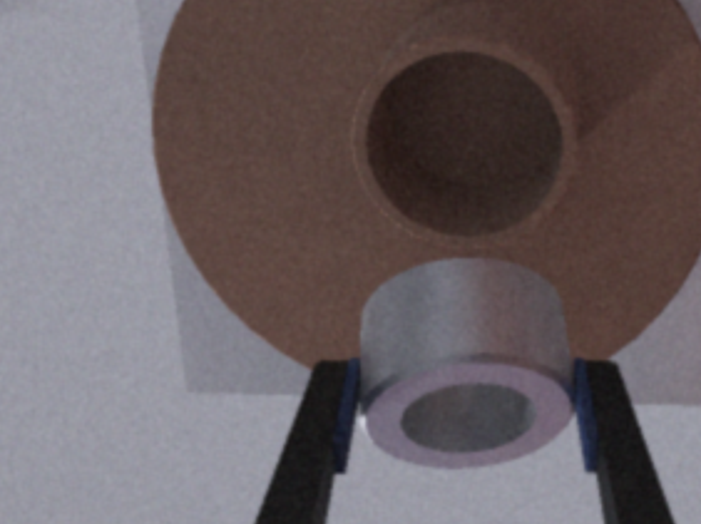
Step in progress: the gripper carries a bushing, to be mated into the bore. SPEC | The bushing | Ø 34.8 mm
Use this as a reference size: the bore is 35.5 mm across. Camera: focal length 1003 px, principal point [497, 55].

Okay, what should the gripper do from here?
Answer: Swing the bushing's rear end 14° to the left and 23° nearer to the camera, pivoting on its leading end. Shift the bushing 7.2 mm to the left and 25.5 mm nearer to the camera. Then guide it straight in.
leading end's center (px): [462, 319]
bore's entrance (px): [463, 146]
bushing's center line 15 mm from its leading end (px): [467, 399]
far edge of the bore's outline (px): [442, 233]
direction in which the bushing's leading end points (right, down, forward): [-0.08, -0.66, 0.75]
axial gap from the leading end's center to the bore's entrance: 14.1 mm
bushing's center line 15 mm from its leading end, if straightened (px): [451, 370]
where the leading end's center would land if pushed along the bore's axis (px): [471, 279]
